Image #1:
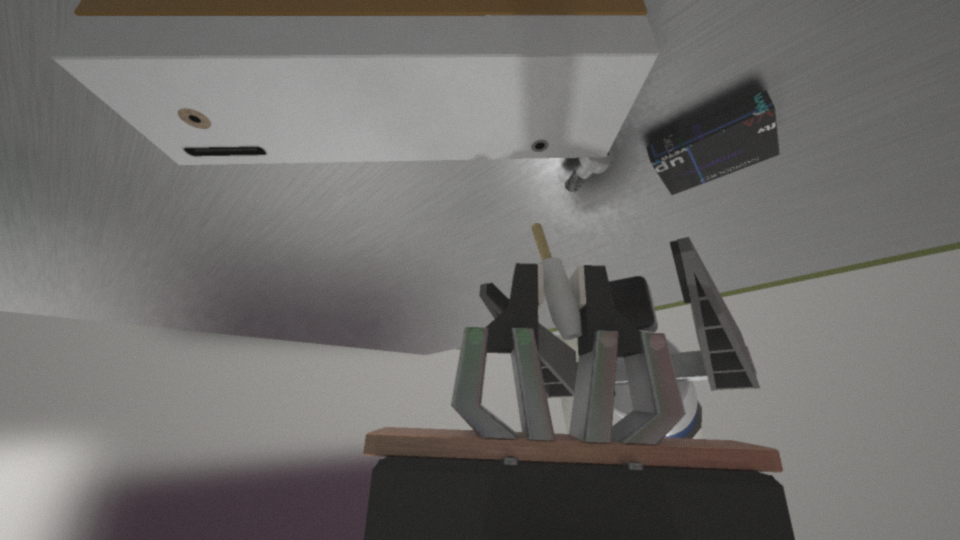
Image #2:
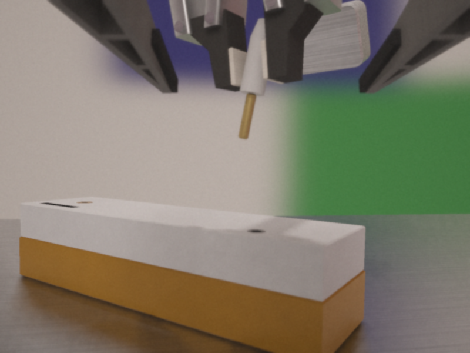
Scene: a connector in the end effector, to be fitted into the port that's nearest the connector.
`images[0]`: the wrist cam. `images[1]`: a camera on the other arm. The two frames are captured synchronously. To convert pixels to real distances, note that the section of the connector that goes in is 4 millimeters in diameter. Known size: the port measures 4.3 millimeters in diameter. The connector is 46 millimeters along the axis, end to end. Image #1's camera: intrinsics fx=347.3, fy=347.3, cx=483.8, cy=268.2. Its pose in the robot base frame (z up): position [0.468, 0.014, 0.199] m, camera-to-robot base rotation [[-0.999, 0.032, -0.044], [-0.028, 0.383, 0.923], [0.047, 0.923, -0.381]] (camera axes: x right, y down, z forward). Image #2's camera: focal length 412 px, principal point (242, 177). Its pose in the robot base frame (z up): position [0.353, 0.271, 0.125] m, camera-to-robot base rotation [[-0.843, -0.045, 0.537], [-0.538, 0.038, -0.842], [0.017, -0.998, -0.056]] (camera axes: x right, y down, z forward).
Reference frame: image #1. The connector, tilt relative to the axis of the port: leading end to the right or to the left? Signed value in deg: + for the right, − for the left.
-10
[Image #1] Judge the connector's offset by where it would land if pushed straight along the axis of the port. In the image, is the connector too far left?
Yes
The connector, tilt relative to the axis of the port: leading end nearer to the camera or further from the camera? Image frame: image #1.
Further
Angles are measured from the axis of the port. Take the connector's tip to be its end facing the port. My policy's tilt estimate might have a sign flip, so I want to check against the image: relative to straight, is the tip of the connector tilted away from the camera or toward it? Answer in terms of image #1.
The tip is tilted away from the camera.
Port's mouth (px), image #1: (539, 145)
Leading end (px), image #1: (535, 225)
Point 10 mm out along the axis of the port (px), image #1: (542, 164)
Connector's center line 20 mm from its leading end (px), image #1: (550, 268)
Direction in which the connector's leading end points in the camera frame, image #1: [-0.20, -0.87, 0.46]
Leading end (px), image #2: (242, 138)
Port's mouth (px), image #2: (256, 231)
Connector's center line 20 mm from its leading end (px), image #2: (252, 88)
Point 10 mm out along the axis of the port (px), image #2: (256, 206)
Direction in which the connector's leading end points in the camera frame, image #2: [-0.20, 0.98, 0.06]
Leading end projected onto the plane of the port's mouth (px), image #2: (241, 231)
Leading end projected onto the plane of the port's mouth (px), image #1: (527, 151)
